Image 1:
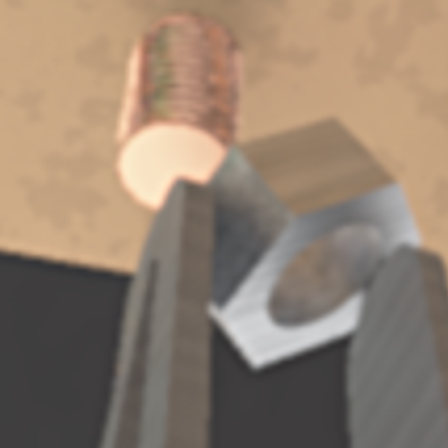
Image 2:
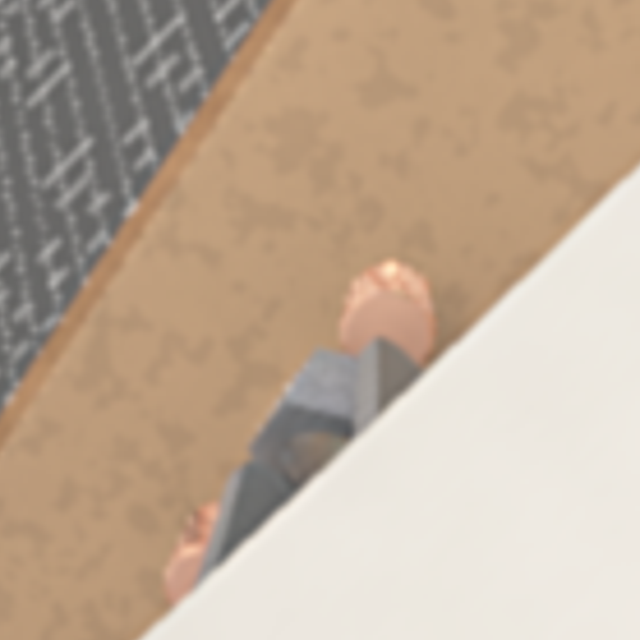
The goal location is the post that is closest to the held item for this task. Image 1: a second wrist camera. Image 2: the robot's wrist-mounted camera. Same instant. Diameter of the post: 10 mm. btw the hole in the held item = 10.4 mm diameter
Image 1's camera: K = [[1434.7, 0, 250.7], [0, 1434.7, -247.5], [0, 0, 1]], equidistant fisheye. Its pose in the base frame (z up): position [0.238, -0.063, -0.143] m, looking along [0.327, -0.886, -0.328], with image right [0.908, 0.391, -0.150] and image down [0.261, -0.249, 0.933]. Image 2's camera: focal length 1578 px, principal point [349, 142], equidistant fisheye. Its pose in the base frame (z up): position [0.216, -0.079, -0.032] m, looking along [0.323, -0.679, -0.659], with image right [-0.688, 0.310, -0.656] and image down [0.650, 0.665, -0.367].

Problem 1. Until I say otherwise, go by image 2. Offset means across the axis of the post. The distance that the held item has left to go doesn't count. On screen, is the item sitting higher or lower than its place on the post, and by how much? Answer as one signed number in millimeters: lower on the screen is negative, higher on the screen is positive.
-7.0 mm

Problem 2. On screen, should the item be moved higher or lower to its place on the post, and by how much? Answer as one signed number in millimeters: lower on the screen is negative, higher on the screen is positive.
+7.0 mm

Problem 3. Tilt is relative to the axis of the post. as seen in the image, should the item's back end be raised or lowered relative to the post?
it should be raised.

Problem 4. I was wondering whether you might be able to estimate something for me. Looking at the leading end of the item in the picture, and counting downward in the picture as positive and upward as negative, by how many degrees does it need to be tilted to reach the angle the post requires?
+27.2°

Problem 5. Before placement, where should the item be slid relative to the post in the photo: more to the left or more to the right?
It should be slid more to the right.

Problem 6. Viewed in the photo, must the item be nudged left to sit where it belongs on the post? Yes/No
No

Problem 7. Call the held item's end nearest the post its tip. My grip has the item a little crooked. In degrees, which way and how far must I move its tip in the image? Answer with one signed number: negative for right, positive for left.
20.0°

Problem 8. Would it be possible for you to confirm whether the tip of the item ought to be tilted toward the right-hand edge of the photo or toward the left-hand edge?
It ought to be tilted toward the left-hand edge.

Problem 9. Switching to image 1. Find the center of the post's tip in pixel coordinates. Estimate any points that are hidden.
[175, 169]

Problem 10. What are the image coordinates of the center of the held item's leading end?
[263, 206]

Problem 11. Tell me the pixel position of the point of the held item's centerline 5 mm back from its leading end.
[299, 247]

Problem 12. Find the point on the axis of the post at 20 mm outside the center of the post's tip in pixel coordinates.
[155, 342]

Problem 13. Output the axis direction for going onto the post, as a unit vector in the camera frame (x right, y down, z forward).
[0.03, -0.37, 0.93]

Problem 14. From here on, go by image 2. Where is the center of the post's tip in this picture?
[387, 335]

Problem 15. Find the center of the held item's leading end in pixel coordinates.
[365, 415]

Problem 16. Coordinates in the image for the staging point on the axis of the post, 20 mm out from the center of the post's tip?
[381, 381]

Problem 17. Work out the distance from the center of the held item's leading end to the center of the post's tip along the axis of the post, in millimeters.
5.8 mm

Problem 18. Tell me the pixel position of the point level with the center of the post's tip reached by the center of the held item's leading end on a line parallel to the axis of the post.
[367, 401]

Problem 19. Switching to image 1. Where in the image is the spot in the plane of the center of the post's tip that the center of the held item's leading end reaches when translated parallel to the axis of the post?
[265, 161]
